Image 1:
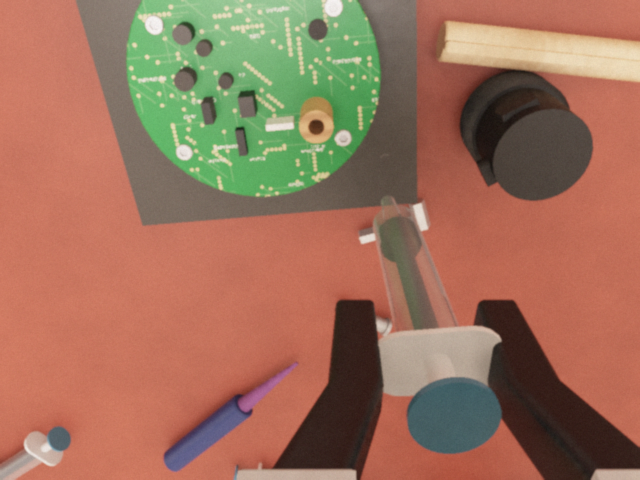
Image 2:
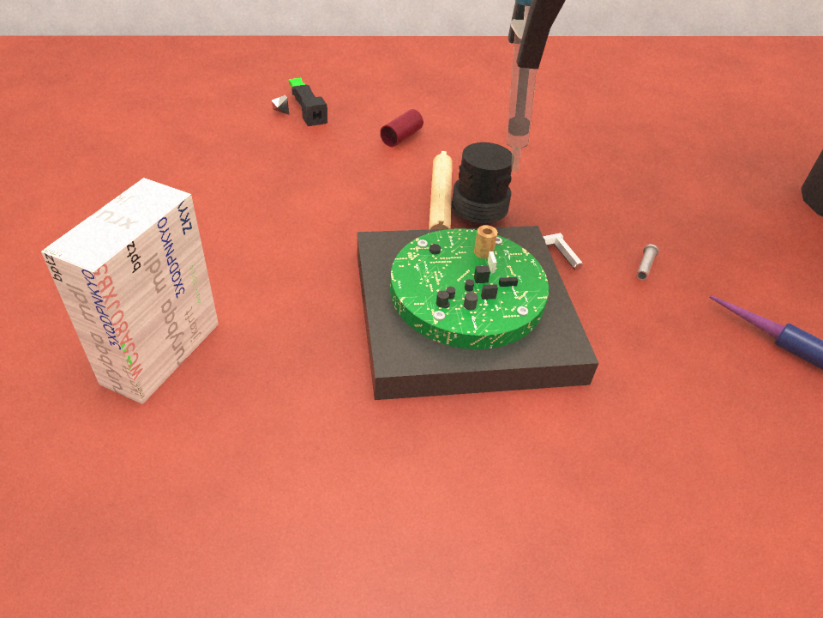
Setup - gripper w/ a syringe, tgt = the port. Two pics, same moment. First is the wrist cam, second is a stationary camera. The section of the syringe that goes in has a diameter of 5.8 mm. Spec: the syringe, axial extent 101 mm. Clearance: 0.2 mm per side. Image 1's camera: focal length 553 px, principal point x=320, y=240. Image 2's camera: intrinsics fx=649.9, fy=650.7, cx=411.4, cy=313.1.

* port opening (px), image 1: x=316, y=127
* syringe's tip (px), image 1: x=387, y=202
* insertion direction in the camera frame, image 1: [0.00, -0.51, 0.86]
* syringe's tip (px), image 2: x=514, y=169
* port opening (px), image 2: x=487, y=231
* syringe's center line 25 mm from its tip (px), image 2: x=518, y=133
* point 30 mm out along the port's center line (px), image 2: x=494, y=190
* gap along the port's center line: 29.5 mm
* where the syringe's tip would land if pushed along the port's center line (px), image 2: x=506, y=208
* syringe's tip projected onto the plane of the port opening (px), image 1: x=379, y=167
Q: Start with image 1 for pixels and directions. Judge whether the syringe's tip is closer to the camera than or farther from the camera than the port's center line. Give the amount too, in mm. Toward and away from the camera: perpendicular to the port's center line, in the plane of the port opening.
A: 19.1 mm farther
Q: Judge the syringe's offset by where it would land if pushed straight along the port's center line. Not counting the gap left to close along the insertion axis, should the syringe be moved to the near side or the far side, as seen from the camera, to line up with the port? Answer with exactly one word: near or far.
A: near
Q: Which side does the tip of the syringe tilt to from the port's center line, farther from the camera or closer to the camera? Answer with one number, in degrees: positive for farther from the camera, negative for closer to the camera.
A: 5
